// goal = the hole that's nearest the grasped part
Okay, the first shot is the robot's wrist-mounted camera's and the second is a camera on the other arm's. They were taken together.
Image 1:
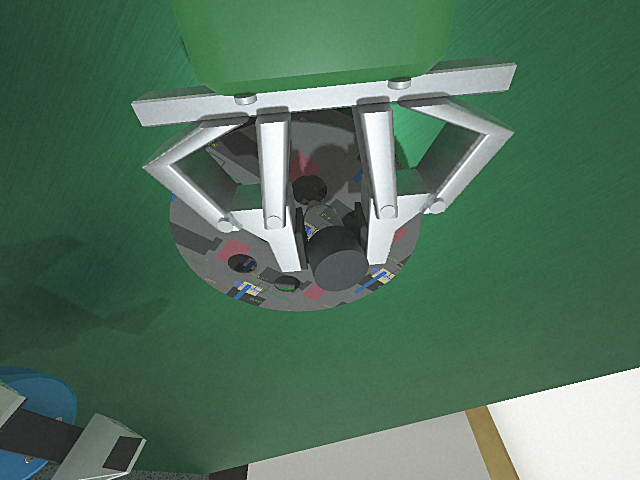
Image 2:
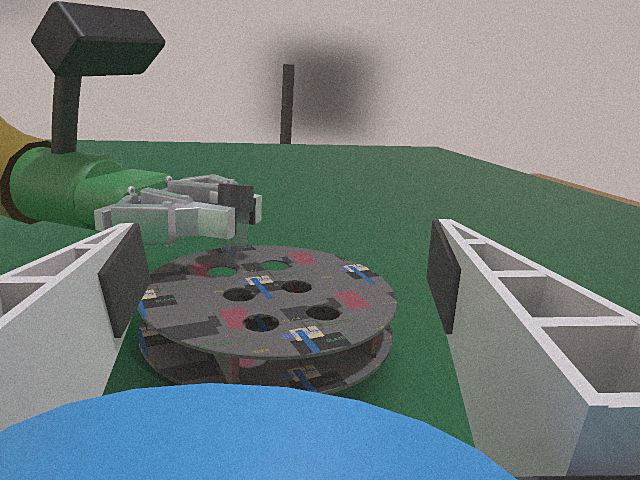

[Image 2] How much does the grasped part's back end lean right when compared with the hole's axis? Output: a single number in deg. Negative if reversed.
3
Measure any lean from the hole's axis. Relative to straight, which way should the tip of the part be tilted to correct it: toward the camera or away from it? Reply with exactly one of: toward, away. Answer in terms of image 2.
away
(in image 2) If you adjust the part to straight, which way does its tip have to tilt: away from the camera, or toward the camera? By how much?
Away from the camera, 11 degrees
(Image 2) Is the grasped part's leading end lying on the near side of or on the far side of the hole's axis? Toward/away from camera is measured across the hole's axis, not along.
near side
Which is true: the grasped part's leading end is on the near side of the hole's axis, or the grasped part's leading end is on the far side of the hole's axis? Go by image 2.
near side
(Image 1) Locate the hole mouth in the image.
(309, 192)
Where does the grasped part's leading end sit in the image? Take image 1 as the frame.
(312, 203)
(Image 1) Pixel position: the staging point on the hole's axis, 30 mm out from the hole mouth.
(310, 235)
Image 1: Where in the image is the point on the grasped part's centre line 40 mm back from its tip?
(337, 260)
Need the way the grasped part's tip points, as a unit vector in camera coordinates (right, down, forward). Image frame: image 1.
[-0.24, -0.61, 0.76]
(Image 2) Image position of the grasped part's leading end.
(231, 267)
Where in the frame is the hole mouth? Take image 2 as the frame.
(221, 269)
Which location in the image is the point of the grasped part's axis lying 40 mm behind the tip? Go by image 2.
(235, 195)
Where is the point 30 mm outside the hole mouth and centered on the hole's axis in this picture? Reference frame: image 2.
(222, 218)
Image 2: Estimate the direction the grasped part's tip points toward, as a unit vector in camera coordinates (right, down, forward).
[-0.08, 0.99, 0.12]
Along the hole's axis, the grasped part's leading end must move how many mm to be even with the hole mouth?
2.1 mm
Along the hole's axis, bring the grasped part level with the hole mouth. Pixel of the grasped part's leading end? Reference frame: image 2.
(231, 270)
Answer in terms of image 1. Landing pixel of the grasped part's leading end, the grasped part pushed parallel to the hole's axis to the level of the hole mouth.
(312, 201)
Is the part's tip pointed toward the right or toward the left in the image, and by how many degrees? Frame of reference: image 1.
Toward the left, 11°
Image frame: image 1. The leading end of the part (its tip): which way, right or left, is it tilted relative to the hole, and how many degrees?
Left, 11°
